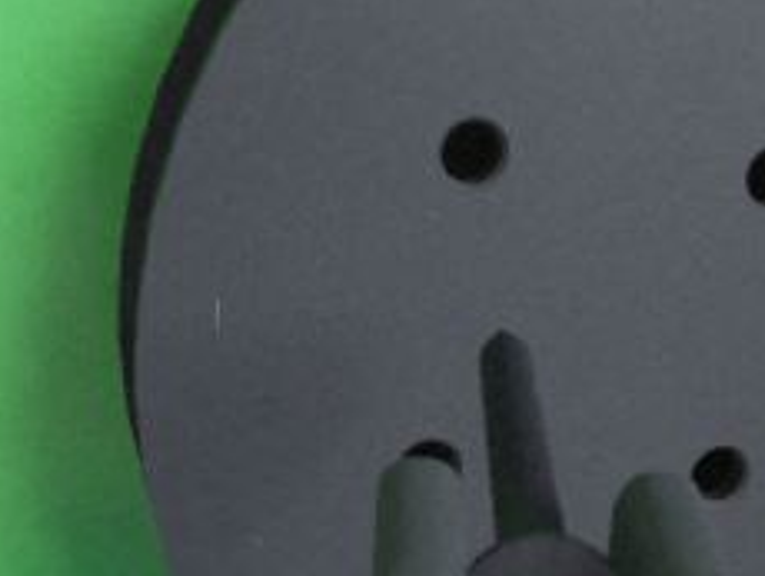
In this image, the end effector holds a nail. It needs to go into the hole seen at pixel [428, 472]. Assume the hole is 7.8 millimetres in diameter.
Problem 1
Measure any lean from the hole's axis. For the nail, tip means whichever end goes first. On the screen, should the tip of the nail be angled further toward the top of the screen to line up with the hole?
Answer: No

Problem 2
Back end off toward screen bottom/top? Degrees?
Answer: Toward screen bottom, 1.8°

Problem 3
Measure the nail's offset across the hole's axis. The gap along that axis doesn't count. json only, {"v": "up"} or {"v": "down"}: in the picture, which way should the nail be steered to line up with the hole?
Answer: {"v": "down"}

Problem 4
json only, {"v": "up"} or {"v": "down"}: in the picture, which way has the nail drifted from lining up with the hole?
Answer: {"v": "up"}

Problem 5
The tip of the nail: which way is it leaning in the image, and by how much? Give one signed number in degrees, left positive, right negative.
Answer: -15.9°

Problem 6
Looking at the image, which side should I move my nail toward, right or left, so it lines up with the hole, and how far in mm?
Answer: Left, 4.4 mm
